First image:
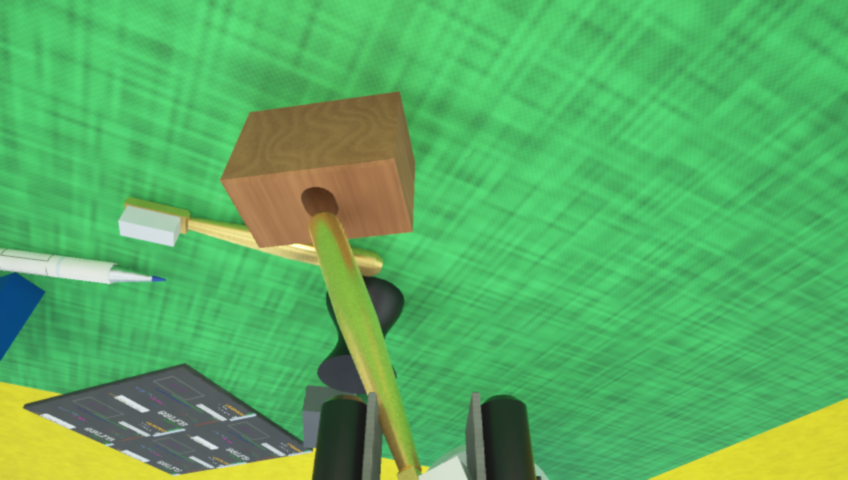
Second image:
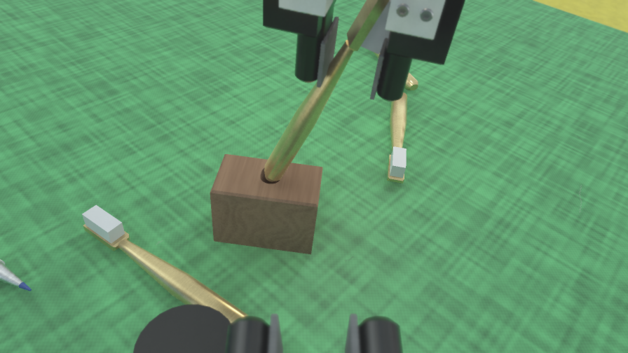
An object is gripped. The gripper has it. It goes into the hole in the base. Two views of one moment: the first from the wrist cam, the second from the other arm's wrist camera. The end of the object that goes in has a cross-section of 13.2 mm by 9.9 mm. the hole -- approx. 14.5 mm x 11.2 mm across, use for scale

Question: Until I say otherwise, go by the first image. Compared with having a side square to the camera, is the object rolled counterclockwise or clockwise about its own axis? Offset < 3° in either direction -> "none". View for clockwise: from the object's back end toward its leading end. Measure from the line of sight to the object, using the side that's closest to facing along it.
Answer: counterclockwise
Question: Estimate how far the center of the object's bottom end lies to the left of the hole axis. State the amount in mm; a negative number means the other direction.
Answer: -2
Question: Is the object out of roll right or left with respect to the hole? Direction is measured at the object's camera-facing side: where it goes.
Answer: left
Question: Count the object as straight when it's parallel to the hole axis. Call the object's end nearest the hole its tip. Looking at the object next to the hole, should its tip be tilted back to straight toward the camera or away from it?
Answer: Its tip should be tilted back toward the camera.
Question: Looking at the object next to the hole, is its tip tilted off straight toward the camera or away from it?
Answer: Its tip is tilted off away from the camera.
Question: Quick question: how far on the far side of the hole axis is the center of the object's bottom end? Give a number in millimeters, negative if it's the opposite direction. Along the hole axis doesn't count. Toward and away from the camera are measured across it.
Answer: 4
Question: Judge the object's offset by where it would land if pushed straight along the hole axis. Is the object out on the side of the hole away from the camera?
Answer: Yes
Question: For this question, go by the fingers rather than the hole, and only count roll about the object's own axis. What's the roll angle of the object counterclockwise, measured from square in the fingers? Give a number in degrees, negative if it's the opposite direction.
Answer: 18
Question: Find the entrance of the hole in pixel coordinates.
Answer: [319, 203]
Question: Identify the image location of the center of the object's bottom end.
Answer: [323, 219]
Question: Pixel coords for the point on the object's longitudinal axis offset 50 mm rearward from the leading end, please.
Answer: [364, 339]
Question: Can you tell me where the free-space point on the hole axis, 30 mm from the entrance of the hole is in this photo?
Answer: [304, 274]
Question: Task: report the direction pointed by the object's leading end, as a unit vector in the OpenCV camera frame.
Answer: [-0.35, -0.65, 0.67]
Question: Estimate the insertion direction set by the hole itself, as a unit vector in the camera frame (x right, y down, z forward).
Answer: [0.01, -0.73, 0.69]
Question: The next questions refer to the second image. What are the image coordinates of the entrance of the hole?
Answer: [271, 174]
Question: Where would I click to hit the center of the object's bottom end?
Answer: [270, 176]
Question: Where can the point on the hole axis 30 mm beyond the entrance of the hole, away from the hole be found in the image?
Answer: [273, 130]
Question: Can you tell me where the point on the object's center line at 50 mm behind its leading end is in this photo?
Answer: [311, 108]
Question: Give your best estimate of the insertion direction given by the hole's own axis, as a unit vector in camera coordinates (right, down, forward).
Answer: [-0.09, 0.74, 0.67]
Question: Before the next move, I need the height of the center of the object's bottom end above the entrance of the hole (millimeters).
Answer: 3 mm
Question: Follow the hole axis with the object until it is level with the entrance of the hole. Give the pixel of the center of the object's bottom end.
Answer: [270, 180]
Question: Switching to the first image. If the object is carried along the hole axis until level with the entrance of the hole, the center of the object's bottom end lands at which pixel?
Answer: [324, 213]
